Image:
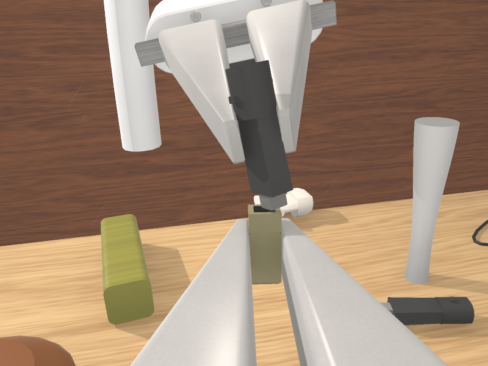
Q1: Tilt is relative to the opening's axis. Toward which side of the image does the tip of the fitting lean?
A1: Right
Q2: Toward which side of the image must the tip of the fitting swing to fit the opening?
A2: Left
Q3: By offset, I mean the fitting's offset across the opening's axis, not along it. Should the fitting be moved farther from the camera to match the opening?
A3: Yes
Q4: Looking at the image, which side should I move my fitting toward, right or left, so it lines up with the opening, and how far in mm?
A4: Left, 3.2 mm
